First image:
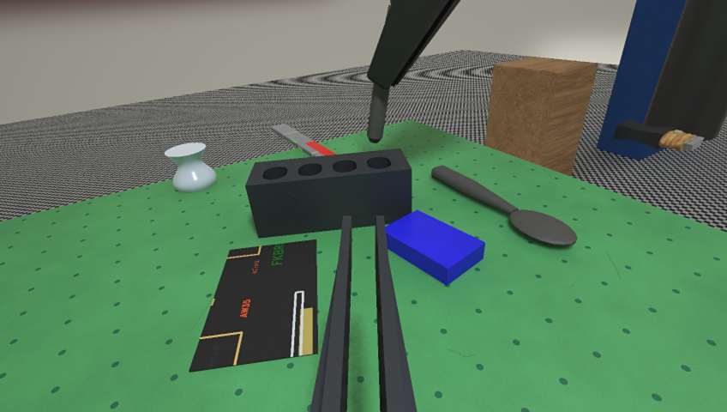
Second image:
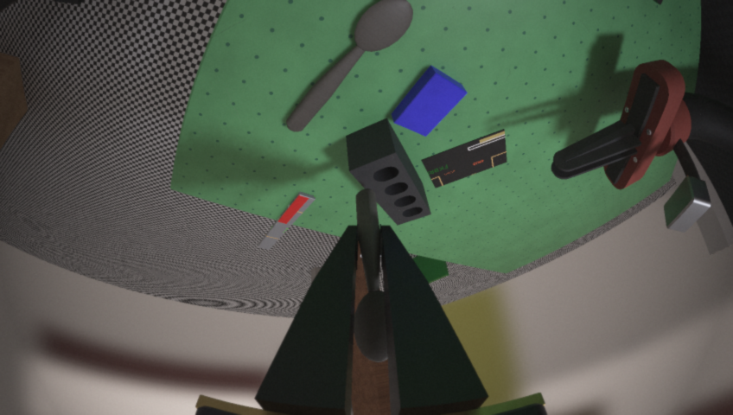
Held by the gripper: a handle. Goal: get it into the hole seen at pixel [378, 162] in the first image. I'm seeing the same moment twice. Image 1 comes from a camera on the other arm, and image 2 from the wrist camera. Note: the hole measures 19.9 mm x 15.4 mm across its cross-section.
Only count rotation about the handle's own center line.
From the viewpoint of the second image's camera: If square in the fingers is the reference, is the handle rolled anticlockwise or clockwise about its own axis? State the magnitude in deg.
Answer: 22.7° anticlockwise
